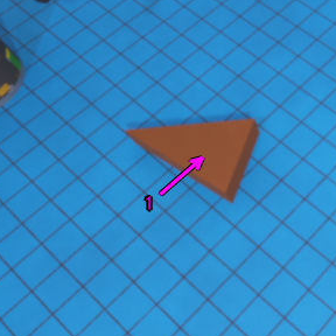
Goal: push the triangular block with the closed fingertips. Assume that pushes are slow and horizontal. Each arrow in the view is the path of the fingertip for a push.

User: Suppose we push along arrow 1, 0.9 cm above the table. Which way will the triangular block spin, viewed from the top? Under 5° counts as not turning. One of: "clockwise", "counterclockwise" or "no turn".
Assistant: no turn
